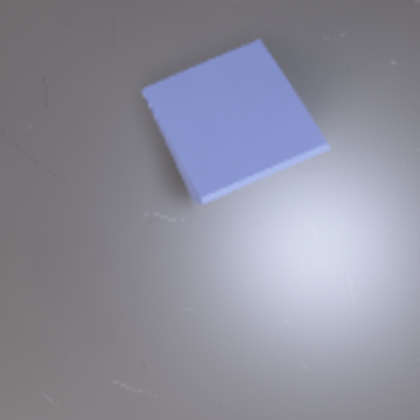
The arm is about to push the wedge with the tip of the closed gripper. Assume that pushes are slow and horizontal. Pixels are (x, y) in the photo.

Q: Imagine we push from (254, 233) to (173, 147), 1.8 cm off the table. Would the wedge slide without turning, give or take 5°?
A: No
